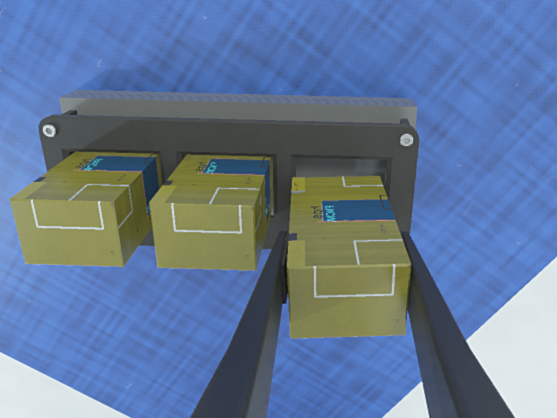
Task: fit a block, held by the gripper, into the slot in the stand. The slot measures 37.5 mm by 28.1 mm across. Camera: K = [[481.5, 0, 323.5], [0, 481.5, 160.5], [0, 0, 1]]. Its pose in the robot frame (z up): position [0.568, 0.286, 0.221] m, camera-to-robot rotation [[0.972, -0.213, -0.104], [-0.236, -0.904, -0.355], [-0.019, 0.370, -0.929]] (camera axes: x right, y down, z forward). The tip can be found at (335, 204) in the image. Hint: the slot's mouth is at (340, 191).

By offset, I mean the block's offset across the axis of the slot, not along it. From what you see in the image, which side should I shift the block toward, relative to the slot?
The right

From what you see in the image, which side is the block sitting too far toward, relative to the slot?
The left

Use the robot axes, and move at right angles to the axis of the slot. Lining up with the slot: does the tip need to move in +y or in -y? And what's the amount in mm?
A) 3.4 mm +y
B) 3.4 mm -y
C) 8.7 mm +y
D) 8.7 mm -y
A

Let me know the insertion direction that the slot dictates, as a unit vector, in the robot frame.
[0.00, 0.00, -1.00]

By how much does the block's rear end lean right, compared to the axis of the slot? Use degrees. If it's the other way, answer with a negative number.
3

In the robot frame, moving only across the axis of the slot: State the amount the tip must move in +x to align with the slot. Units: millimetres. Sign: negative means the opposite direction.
2.6

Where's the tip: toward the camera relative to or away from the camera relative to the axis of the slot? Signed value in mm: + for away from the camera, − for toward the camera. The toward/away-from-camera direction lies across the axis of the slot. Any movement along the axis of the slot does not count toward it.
3.9

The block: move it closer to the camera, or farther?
Closer

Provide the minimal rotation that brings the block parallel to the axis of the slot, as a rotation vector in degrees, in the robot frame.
[-1, -3, 0]

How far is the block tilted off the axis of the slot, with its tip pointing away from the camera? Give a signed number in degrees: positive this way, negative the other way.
0

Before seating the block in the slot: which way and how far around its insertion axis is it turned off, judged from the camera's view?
counterclockwise 2°

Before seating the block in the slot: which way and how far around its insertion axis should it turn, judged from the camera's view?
clockwise 2°

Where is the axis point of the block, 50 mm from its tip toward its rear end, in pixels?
(345, 276)

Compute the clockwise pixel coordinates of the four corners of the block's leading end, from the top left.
(293, 178), (378, 176), (375, 229), (295, 231)

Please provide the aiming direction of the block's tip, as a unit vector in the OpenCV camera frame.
[-0.04, -0.37, 0.93]

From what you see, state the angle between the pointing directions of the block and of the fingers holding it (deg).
3°

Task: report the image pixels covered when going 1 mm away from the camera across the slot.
2.2

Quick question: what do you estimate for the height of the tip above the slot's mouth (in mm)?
4.6 mm

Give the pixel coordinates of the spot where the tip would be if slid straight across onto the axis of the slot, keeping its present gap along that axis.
(340, 196)

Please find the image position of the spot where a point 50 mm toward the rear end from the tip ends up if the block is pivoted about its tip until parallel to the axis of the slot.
(336, 276)
